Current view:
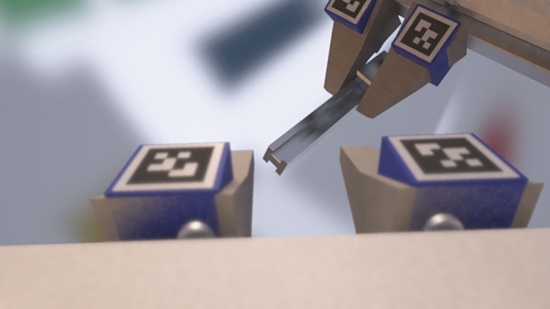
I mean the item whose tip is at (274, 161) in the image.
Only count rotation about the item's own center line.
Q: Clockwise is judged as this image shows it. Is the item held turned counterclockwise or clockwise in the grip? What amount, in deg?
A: clockwise, 14 degrees
